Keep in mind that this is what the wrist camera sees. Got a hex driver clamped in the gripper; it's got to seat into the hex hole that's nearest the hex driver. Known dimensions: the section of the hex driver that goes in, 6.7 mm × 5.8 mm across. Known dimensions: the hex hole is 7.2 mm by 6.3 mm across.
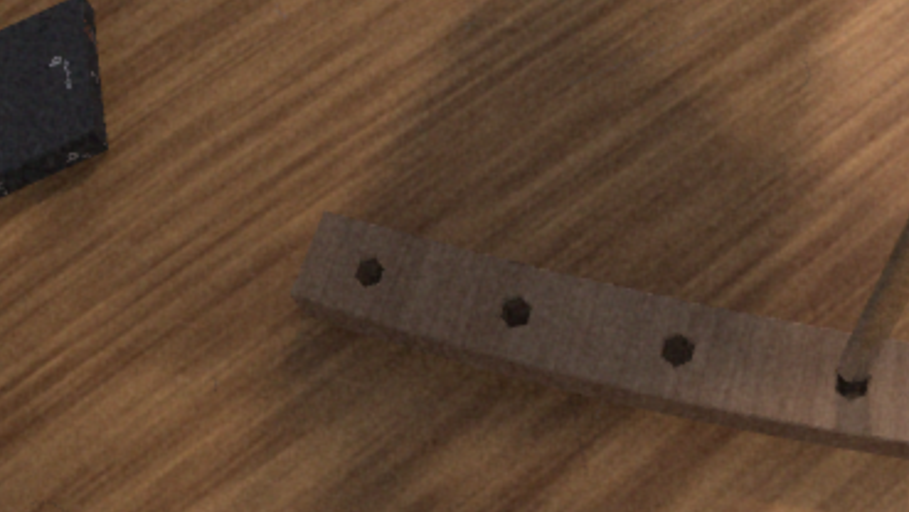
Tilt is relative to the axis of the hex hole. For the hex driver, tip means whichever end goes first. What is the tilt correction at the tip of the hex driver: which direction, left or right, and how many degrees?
Right, 14°

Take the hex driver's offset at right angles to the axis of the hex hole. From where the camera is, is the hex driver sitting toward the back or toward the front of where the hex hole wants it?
back

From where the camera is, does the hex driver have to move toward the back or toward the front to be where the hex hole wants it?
front

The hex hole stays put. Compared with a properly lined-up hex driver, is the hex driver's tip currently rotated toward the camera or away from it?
The tip is rotated 5° toward the camera.
